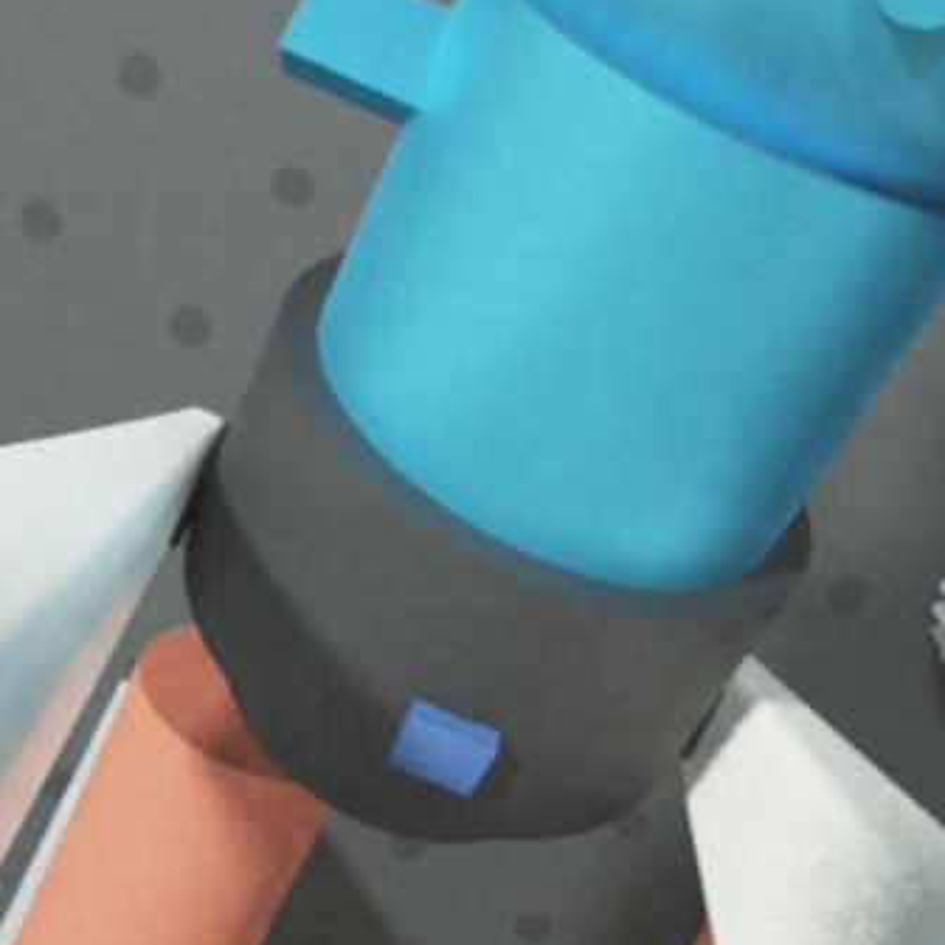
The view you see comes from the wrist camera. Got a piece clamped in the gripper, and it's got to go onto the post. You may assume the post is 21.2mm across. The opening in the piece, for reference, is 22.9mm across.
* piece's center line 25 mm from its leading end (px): (516, 476)
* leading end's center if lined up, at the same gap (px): (283, 635)
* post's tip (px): (252, 699)
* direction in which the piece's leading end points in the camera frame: [-0.39, 0.79, 0.47]
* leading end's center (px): (399, 688)
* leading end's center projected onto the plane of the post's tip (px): (366, 751)
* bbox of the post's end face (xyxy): [139, 625, 360, 782]

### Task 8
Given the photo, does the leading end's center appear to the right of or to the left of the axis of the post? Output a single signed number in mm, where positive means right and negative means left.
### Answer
11.2

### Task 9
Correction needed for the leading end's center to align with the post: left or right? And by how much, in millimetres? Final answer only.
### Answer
left, 11.2 mm
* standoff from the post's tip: 7.1 mm

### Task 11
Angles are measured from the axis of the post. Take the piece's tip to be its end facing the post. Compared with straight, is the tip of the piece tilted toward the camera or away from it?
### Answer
The tip is tilted 12° away from the camera.
